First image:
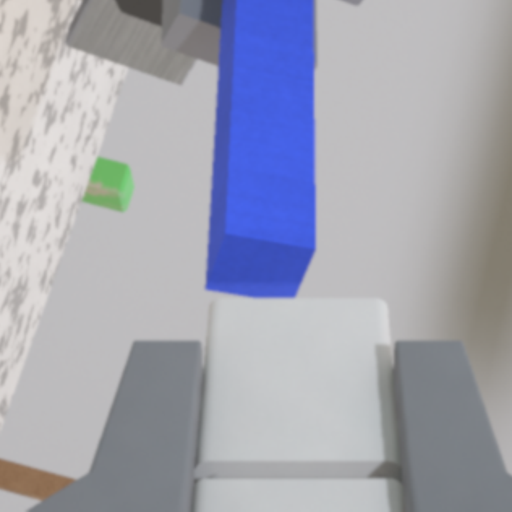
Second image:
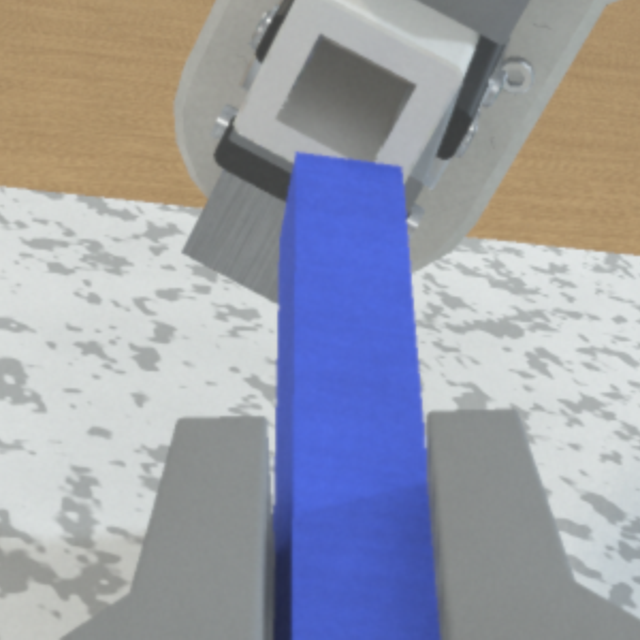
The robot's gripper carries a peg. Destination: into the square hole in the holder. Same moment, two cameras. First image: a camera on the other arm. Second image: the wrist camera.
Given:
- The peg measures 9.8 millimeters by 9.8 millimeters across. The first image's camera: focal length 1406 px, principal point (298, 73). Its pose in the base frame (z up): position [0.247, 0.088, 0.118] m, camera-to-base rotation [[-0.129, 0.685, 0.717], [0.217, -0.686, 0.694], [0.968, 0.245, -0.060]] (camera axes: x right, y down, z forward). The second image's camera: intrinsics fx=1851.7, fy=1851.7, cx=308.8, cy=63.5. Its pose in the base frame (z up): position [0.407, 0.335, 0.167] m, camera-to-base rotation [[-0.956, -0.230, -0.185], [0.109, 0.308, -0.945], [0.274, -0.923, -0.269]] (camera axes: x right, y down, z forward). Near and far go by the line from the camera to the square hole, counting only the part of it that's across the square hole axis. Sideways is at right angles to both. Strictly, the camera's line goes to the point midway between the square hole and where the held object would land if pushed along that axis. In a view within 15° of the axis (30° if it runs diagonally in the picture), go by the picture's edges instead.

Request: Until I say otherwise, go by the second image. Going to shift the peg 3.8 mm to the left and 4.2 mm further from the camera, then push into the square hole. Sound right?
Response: No. That move goes the wrong way. Swing the peg's rear end 14.5° to the left, pivoting on its tip. Twist it 15.0° clockwise, as seen from its rear end. Move the peg 3.8 mm to the left and 4.2 mm nearer to the camera. Then guide it straight in.
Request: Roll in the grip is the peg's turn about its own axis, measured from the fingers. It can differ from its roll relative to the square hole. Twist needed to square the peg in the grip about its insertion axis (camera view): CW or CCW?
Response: CCW
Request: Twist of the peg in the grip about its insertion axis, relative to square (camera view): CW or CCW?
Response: CW
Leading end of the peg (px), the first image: (259, 269)
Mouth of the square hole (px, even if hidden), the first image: (298, 365)
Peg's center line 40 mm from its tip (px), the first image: (265, 21)
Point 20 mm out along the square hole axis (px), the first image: (298, 248)
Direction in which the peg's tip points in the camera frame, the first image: [0.00, 0.69, -0.72]
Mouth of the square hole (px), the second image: (345, 102)
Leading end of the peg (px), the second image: (340, 203)
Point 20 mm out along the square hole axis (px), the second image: (297, 194)
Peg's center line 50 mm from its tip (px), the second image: (351, 603)
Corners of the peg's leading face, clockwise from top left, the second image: (295, 151), (402, 166), (382, 253), (279, 239)
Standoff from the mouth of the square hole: 10.7 mm
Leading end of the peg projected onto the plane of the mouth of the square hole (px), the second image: (363, 154)
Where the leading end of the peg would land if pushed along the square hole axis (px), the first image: (257, 334)
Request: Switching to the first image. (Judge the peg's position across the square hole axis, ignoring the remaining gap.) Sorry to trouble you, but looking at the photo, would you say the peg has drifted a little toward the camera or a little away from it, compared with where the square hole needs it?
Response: toward
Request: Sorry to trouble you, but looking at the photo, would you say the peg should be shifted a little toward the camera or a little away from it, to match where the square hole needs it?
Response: away
